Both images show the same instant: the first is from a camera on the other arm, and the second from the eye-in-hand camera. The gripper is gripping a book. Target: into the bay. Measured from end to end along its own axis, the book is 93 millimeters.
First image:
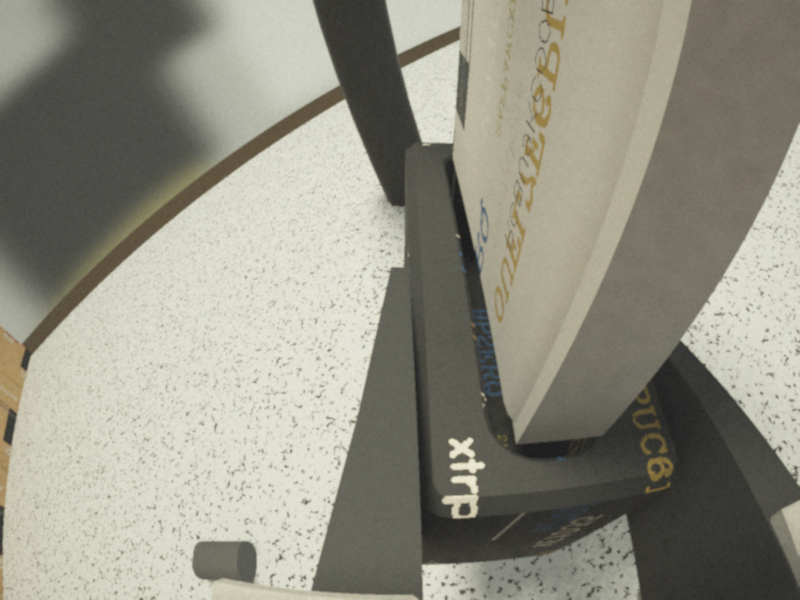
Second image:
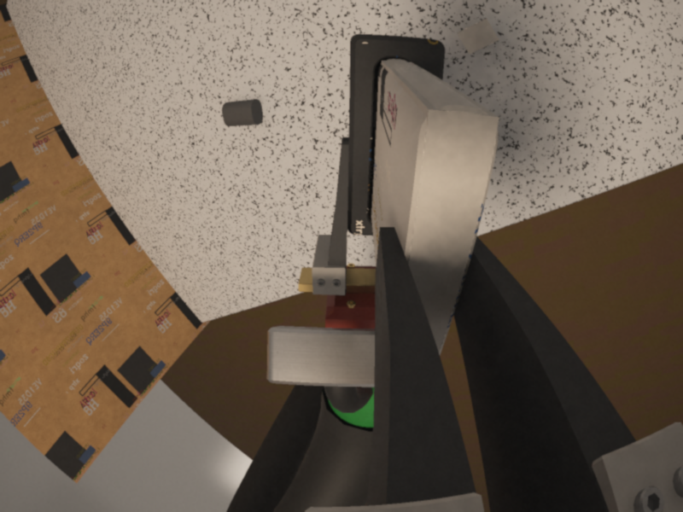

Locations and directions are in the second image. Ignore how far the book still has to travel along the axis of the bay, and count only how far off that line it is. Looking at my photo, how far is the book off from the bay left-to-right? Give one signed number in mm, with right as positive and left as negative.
+0.8 mm
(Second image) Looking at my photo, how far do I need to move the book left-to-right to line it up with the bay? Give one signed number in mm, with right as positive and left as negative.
-0.8 mm
